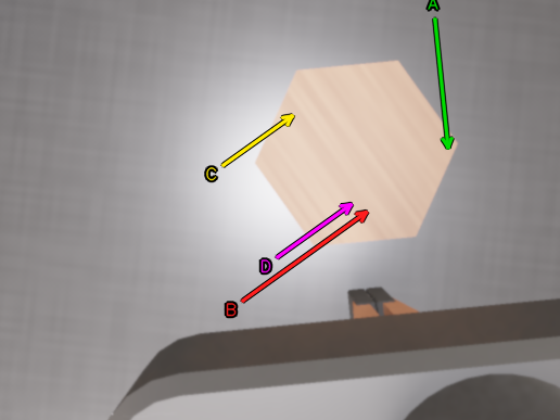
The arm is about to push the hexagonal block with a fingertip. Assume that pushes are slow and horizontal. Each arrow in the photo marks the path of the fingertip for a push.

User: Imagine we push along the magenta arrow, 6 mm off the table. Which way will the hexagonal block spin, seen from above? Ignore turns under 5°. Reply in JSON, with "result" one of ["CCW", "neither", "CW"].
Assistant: {"result": "CCW"}
